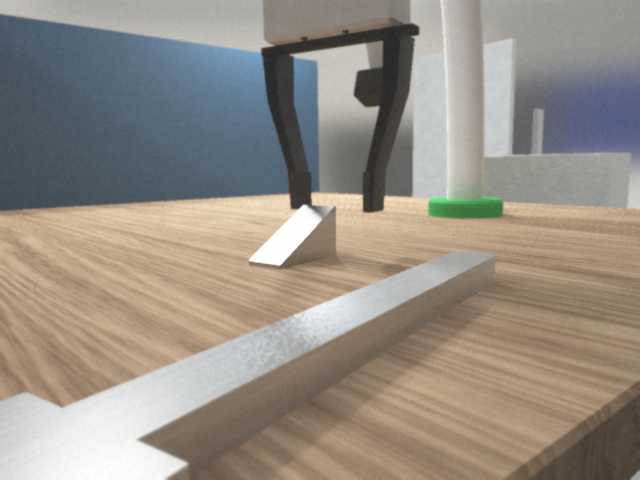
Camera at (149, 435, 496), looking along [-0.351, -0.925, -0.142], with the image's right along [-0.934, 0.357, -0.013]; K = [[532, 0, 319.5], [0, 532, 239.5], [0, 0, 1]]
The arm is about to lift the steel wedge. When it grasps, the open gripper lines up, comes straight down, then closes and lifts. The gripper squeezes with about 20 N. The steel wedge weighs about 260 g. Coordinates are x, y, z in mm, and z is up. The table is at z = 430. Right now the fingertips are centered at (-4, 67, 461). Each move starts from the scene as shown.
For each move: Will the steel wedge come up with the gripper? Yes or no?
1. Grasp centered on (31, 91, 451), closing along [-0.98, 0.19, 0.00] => No
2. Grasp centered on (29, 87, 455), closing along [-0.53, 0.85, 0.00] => Yes
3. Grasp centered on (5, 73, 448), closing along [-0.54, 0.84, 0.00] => Yes
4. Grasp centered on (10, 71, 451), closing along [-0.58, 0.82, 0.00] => Yes
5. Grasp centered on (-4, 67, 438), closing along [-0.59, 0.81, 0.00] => No
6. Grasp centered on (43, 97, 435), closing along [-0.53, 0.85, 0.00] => Yes
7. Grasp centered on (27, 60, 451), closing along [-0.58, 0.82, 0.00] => No
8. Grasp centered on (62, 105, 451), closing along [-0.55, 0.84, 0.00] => No
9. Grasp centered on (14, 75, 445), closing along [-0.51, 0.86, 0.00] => Yes
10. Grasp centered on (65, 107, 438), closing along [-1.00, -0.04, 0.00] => No
